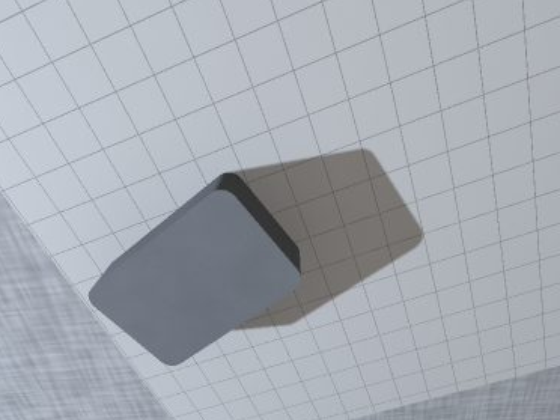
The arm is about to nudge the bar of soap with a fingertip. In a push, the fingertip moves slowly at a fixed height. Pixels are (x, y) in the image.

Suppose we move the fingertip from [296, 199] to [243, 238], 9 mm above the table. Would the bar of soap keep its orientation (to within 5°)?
Yes
